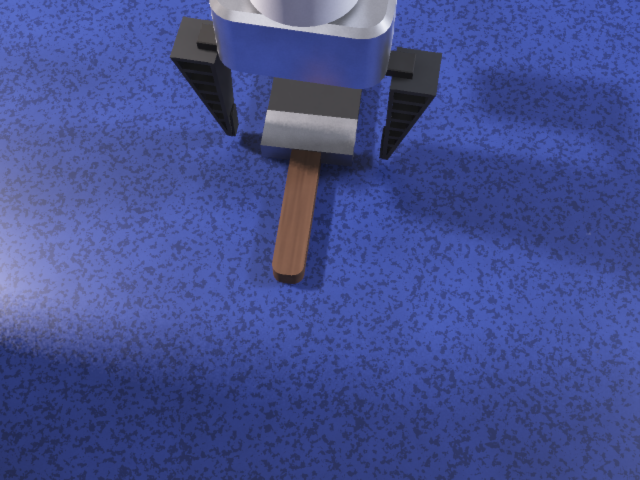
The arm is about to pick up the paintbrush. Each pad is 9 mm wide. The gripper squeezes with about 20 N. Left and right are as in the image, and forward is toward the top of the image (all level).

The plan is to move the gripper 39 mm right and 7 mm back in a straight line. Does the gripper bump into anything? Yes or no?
Yes
